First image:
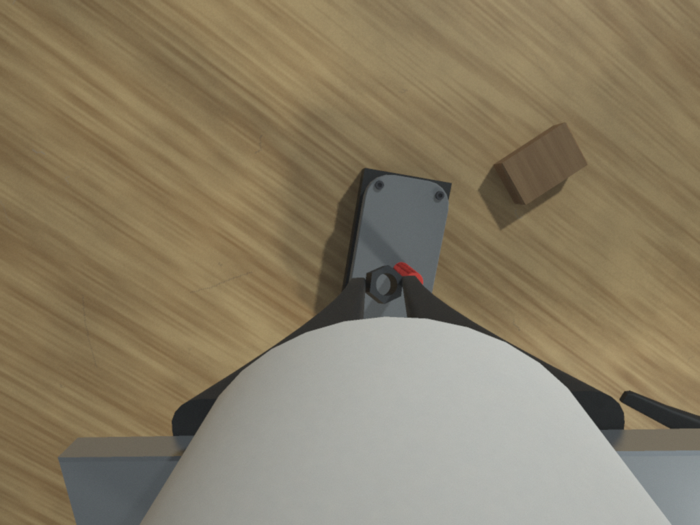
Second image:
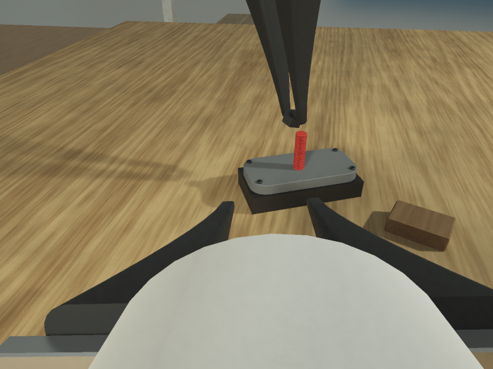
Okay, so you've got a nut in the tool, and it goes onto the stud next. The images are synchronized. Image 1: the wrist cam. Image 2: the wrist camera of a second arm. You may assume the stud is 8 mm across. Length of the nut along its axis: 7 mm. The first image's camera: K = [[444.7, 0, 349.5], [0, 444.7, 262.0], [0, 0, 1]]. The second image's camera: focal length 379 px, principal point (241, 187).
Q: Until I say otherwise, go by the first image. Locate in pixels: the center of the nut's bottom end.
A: (380, 284)
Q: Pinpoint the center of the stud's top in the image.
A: (413, 282)
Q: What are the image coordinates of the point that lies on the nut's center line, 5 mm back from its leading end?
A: (385, 284)
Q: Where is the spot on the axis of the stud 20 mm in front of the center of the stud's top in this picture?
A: (425, 293)
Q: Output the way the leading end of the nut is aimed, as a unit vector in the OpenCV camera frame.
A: [-0.30, 0.05, 0.95]
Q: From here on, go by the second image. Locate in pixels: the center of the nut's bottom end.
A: (291, 122)
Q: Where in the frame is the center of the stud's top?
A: (301, 133)
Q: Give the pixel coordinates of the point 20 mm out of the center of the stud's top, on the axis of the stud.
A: (303, 105)
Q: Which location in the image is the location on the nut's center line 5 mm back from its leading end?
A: (293, 116)
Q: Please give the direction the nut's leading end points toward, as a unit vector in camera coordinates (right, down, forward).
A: [-0.26, 0.71, 0.65]
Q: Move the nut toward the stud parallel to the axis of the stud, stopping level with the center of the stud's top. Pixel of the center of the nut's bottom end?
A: (291, 125)
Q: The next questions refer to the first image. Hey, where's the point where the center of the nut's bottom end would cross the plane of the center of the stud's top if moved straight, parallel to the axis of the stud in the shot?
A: (379, 283)
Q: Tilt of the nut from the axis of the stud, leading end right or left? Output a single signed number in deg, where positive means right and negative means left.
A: -13
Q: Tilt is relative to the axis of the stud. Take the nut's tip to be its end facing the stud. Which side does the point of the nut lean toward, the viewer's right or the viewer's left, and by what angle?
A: The viewer's left, 13°
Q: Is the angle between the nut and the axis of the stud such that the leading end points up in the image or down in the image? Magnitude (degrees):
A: Down, 11 deg
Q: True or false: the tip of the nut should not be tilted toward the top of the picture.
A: False
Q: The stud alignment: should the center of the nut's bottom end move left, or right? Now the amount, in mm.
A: Right, 13.8 mm
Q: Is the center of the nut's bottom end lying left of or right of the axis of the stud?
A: Left
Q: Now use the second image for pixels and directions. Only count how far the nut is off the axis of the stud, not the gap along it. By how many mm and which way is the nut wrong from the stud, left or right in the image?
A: 7.6 mm left
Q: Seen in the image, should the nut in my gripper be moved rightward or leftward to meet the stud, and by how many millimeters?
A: Rightward, 7.6 mm
